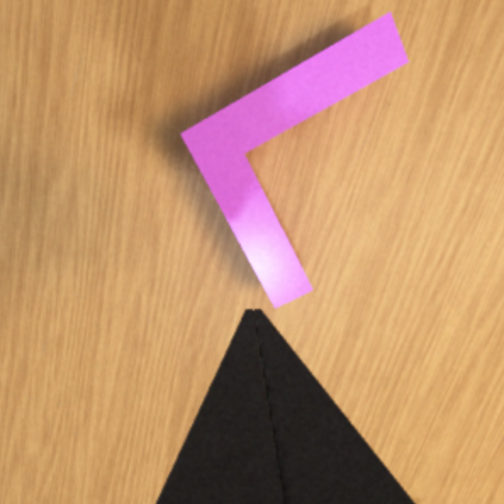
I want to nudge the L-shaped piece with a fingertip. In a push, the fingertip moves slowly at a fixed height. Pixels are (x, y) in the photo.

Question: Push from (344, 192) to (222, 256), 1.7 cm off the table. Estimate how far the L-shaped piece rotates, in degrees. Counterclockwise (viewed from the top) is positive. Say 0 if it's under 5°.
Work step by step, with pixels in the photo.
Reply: In the photo, it goes mostly left.
The center of mass is at (273, 159).
The push's line passes below the center of mass.
Pushing left, below the center of mass, turns it clockwise.
Answer: -32
